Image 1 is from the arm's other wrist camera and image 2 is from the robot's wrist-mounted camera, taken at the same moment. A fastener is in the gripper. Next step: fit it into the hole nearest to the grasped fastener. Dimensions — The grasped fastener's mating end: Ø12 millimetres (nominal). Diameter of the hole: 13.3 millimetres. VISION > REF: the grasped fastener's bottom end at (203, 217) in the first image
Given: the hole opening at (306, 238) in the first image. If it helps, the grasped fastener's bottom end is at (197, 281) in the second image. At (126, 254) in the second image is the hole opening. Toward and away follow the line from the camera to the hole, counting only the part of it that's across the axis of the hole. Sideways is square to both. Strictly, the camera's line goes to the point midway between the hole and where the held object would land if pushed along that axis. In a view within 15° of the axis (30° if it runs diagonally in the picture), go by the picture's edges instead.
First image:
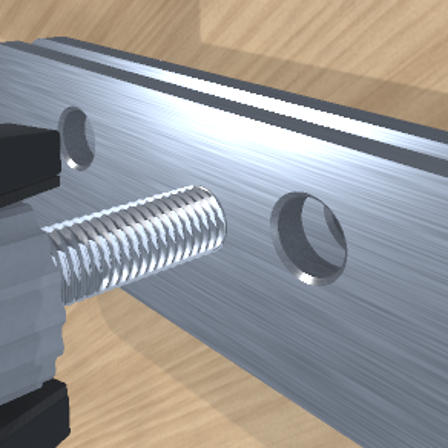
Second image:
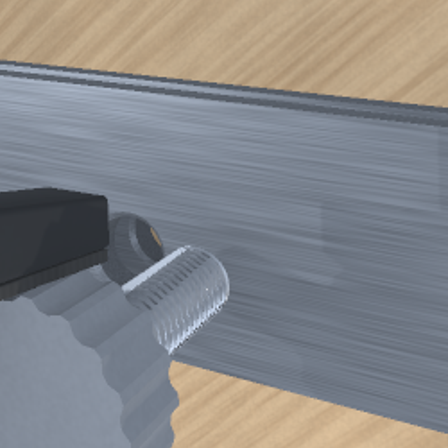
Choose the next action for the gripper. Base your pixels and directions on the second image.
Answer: Move the fastener 16.5 mm to the left. Then slide it straight in.

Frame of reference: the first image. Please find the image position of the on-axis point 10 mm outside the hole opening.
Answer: (267, 253)

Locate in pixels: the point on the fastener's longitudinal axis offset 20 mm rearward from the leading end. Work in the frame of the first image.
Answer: (116, 246)

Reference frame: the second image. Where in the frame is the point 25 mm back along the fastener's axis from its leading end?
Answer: (127, 335)

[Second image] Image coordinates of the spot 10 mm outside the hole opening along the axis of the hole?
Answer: (99, 270)

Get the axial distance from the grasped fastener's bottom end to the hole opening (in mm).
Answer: 7.0 mm

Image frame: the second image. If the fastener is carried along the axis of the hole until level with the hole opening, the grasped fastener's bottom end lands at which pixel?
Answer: (213, 268)

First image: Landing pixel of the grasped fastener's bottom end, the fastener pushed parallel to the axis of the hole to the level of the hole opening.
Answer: (230, 208)
